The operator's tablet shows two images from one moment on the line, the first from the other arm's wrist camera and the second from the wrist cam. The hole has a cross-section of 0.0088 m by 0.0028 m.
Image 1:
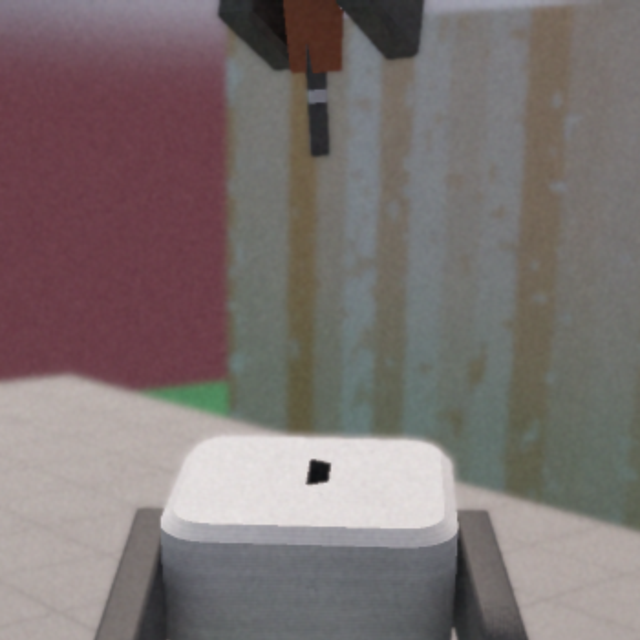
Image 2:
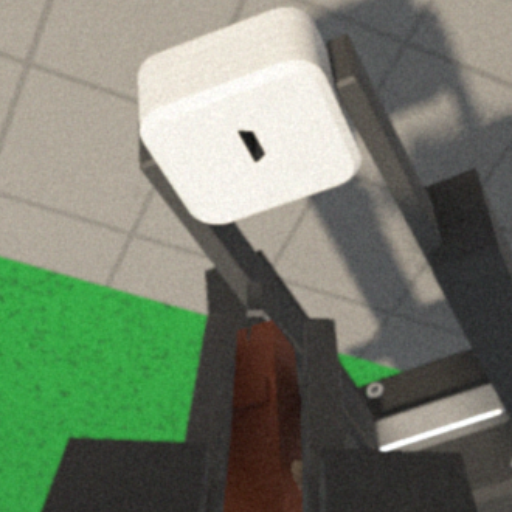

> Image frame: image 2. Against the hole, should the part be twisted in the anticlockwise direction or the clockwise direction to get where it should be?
clockwise

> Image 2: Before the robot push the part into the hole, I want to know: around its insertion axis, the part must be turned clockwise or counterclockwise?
Clockwise

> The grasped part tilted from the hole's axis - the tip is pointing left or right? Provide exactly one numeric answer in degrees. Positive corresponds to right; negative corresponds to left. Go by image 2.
4

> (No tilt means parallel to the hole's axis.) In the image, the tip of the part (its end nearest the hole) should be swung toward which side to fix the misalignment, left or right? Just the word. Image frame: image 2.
left

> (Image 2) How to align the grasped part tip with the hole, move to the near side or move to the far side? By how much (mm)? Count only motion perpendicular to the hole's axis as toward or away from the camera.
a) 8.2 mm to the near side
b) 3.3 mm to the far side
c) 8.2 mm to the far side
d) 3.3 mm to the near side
b

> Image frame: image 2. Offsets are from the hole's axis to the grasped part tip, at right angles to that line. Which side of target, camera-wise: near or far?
Near.

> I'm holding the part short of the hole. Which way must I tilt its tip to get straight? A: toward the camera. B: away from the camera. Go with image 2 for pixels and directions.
A

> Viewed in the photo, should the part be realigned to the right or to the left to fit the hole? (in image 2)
Right

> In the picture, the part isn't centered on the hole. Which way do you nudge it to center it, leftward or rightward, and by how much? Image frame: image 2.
Rightward, 1.3 mm
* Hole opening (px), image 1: (319, 472)
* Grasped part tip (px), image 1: (319, 153)
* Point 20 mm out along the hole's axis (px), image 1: (319, 312)
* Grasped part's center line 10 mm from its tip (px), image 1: (315, 61)
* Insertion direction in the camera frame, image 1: [-0.01, 0.91, 0.41]
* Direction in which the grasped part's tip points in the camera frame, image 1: [0.04, 0.93, 0.36]
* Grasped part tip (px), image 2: (264, 295)
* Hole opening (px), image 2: (252, 145)
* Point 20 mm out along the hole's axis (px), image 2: (263, 226)
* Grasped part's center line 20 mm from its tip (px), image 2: (267, 398)
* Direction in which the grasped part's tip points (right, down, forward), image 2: [-0.04, -0.78, 0.63]
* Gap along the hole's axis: 37.6 mm
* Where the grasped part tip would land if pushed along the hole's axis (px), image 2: (244, 132)
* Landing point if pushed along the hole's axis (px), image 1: (318, 461)

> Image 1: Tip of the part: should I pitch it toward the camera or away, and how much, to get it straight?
Away, 3°
